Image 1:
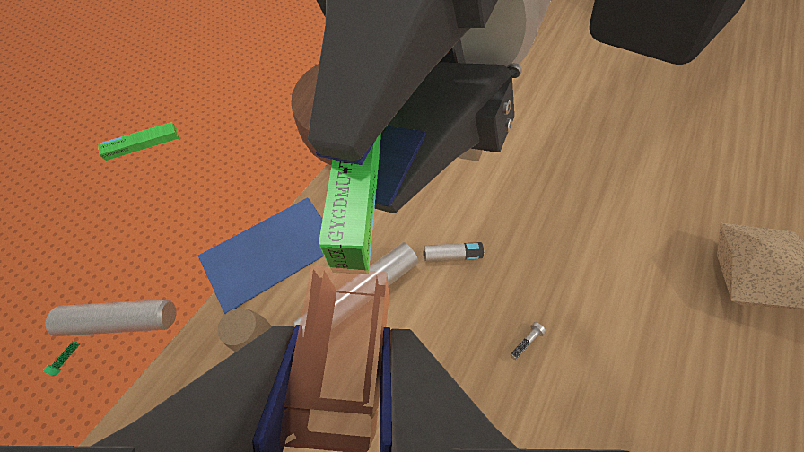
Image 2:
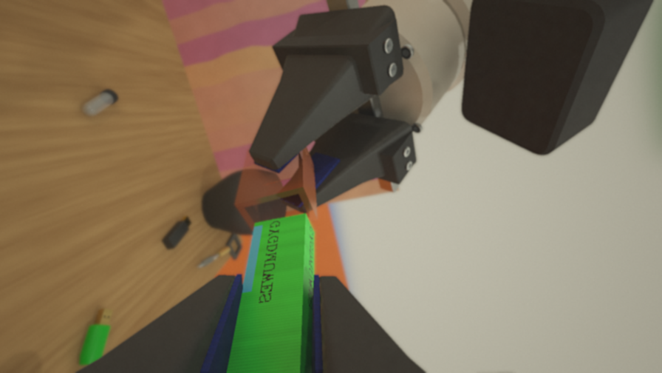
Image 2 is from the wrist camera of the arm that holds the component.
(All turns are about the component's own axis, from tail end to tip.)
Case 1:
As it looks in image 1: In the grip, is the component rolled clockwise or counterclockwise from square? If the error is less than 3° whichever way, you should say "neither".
clockwise
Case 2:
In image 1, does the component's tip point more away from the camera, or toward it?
toward
